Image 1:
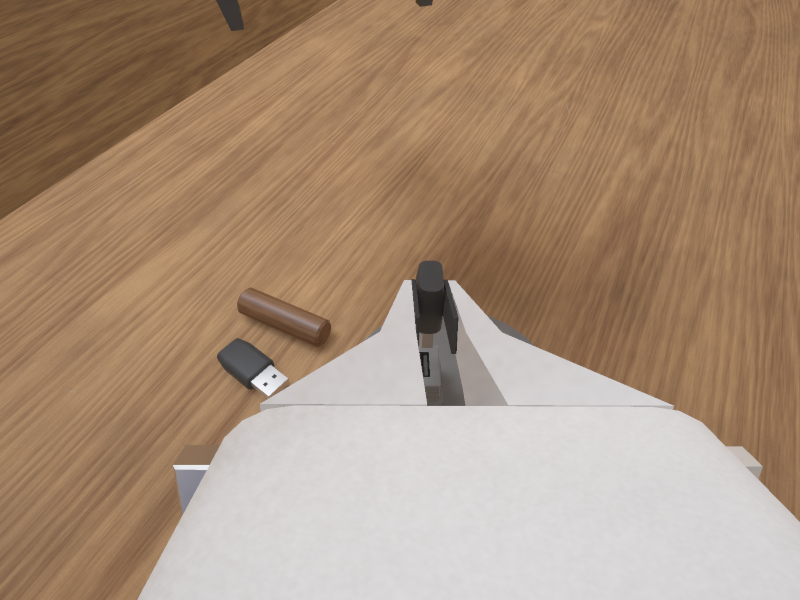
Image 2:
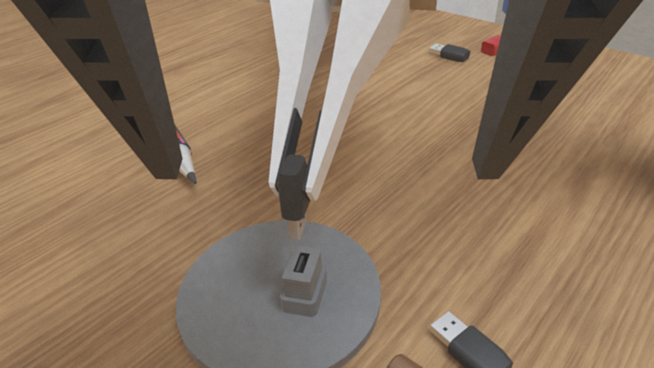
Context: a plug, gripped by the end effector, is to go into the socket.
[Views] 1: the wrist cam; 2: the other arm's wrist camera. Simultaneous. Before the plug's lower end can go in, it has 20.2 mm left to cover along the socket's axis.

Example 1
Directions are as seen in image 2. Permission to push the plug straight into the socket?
Yes. It's lined up and straight, so slide it straight in.

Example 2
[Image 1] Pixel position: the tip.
(426, 335)

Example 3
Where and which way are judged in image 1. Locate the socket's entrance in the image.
(423, 364)

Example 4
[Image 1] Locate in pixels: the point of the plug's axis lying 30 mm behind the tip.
(430, 284)

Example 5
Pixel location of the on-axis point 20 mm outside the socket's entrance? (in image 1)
(426, 335)

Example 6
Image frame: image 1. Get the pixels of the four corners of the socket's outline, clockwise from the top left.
(417, 352), (428, 352), (430, 377), (418, 377)

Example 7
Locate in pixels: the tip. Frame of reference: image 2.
(298, 230)

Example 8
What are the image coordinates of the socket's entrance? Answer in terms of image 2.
(301, 262)

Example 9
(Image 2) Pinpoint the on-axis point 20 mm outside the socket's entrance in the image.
(298, 230)

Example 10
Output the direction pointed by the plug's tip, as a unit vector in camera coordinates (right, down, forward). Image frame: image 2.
[0.03, 0.79, 0.61]

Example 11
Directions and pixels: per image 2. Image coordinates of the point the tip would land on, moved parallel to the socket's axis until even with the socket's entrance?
(301, 262)

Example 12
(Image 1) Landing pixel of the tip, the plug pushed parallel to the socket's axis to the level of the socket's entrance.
(423, 364)
